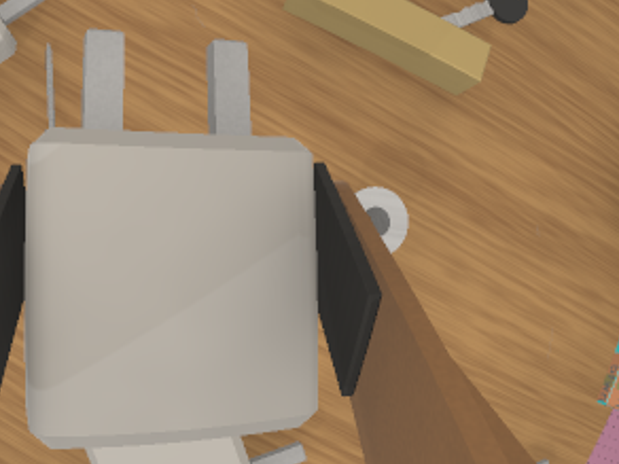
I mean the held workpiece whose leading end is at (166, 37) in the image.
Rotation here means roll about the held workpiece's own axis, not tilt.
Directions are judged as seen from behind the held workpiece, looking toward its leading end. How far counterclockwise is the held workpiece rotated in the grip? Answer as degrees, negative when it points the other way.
-15

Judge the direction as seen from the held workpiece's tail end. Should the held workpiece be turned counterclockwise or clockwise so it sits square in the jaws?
Counterclockwise

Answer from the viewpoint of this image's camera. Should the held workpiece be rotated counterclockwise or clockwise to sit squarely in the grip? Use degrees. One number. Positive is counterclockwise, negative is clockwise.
15

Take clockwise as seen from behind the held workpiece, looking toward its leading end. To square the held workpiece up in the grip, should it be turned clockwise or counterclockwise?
Counterclockwise
